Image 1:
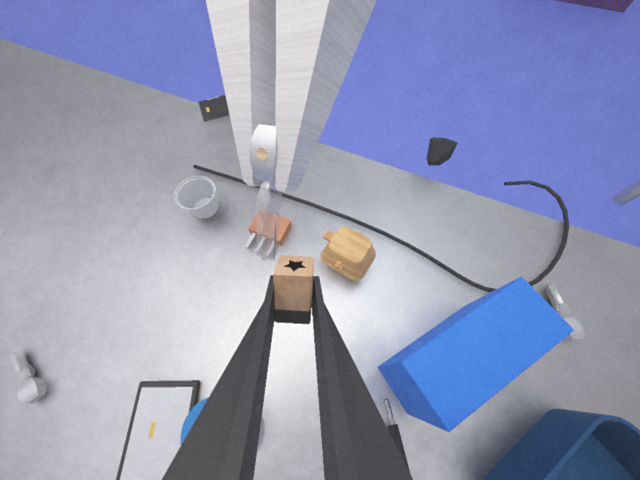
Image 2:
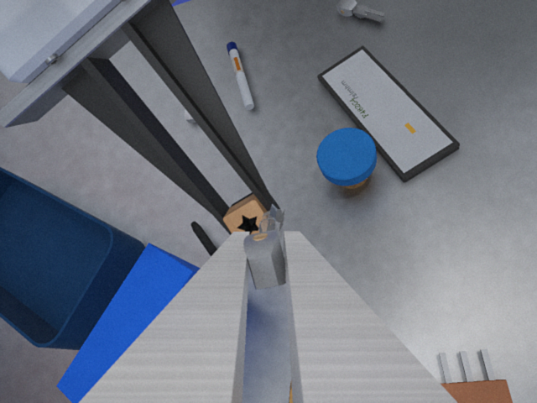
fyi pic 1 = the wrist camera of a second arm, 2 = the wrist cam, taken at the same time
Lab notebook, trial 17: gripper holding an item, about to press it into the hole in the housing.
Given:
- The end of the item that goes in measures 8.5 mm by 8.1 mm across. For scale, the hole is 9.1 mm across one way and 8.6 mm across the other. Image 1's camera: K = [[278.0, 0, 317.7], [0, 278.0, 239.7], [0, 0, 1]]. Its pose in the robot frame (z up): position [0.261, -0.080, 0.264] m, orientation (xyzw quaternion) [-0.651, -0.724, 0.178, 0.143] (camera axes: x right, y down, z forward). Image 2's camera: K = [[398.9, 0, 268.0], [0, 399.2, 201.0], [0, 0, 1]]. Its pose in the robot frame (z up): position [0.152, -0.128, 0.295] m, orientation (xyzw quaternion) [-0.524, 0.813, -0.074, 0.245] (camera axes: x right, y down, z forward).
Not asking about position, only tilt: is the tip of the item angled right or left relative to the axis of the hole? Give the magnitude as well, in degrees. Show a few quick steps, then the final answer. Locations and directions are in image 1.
Tip at x=267, y=256
30 mm back along its center line: x=270, y=182
If it were straight, that would be at x=264, y=183
The difference has a component of 6.1 px right
At about 2.81 px/mm, that's 6.1 / 2.81 = 2.2 mm
Its tail end leans asin(2.2 / 30) = 4° that way, so its tip points left
So: Left, 4 deg

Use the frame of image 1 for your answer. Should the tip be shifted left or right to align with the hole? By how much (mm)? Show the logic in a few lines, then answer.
Tip at x=267, y=256, hole at x=295, y=265
Gap along the axis ≈ 2.8 mm
Pushed straight in, it lands at x=267, y=262
Its miss has a component of 27.8 px left
Scale that way ≈ 2.48 px/mm
Offset = 27.8 / 2.48 = 11.2 mm
So: Right, 11.2 mm

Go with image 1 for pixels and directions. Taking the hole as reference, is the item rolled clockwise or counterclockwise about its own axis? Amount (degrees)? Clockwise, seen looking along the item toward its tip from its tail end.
Clockwise, 18 deg

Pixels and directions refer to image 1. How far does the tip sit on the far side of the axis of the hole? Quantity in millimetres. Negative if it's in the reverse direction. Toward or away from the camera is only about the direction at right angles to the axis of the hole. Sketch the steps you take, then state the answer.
Image 1: tip at x=267, y=256, hole at x=295, y=265
Image 2: tip at x=274, y=214, hole at x=248, y=225
Let g be the gap along the axis, d the offset away from image 1's camera, and s the offset to the right in image 1
s ≈ -11.2 mm
In image 1 it looks 3.4 mm out along the axis: 0.86 g + 0.51 d + 0.03 s = 3.4
In image 2 it looks 8.0 mm across the axis (right is positive): 0.86 d - 0.51 s = 8.0
Solving: g = 2.8 mm, d = 2.7 mm
So: 2.7

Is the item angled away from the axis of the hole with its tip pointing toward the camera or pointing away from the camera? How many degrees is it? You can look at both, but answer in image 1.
Toward, 2 deg

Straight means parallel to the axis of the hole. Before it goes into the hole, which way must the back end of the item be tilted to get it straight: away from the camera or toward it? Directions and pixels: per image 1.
The back end must be tilted 2° toward the camera.
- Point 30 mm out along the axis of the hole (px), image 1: x=296, y=193
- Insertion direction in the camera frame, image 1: [-0.05, 0.90, 0.43]
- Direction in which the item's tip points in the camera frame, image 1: [-0.12, 0.92, 0.39]
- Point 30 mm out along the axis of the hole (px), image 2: x=240, y=250
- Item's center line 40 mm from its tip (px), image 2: x=266, y=258
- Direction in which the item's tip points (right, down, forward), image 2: [0.08, -0.28, 0.96]
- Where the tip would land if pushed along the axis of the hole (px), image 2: x=275, y=212

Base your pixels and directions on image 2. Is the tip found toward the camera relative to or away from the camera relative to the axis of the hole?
Toward

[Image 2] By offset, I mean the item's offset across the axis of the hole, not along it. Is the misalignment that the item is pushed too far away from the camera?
No
